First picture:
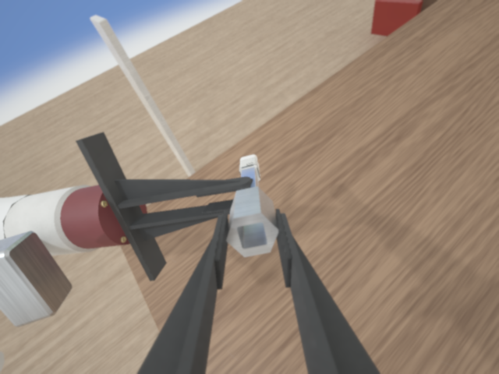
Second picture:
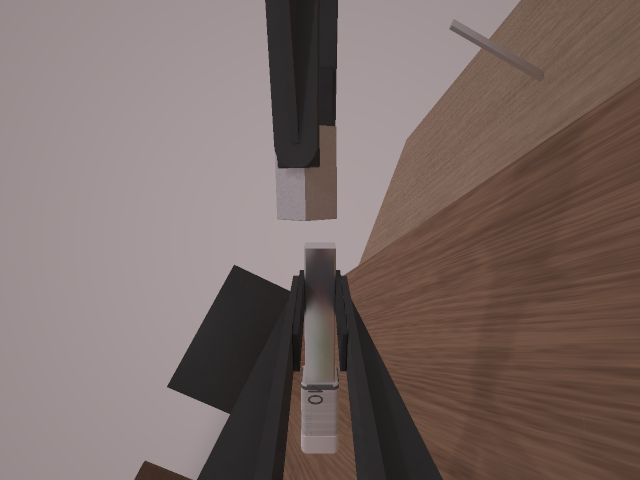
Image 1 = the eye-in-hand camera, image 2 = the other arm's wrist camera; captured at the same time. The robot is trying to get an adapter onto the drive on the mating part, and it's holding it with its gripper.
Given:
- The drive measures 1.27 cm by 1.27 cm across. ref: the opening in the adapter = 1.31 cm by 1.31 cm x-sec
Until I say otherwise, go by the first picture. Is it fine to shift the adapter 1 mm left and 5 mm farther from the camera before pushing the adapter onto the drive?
Yes. It's already straight, so go ahead.
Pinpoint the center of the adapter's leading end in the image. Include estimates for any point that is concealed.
[251, 205]
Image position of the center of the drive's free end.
[250, 204]
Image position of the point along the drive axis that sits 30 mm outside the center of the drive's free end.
[250, 228]
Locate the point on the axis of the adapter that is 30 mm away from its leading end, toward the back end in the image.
[252, 231]
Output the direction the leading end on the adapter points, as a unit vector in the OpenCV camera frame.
[-0.01, -0.37, 0.93]
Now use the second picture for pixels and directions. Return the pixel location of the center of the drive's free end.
[319, 245]
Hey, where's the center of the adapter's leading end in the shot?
[308, 217]
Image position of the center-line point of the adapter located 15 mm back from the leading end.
[307, 180]
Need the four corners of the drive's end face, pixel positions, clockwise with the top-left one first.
[305, 242], [334, 242], [336, 248], [303, 248]
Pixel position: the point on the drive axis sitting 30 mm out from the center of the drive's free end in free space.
[319, 170]
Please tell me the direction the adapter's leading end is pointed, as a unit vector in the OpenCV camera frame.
[0.01, 0.98, 0.18]
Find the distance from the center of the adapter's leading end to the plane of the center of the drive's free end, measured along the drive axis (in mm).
11 mm
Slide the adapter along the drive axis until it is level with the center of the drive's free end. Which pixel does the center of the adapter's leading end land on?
[308, 244]
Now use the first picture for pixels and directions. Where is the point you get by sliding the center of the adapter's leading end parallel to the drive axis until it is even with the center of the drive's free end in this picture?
[251, 197]
